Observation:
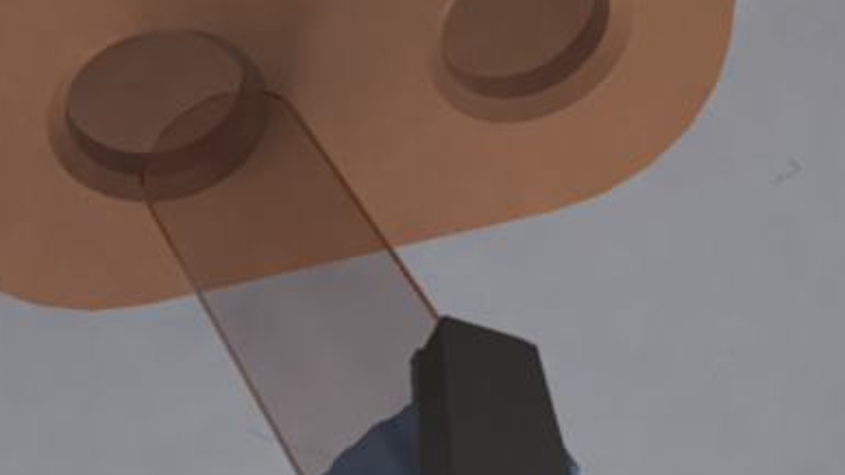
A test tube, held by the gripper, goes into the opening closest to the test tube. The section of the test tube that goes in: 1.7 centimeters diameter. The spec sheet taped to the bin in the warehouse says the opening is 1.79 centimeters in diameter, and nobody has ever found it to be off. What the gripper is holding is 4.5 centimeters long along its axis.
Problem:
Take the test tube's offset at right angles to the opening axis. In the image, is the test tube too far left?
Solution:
No

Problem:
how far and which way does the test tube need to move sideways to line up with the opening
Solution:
5 mm left

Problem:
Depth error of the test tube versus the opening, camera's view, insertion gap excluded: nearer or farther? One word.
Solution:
farther

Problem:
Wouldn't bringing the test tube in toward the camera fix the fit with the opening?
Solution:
Yes

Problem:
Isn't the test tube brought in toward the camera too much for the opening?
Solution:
No

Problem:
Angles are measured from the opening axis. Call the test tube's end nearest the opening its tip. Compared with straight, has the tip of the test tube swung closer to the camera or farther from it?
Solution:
closer

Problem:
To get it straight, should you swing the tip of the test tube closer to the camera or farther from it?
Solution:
farther

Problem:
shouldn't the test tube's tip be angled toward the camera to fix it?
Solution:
no

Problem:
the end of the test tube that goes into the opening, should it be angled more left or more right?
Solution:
right

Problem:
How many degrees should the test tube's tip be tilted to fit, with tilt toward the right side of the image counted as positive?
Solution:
14°
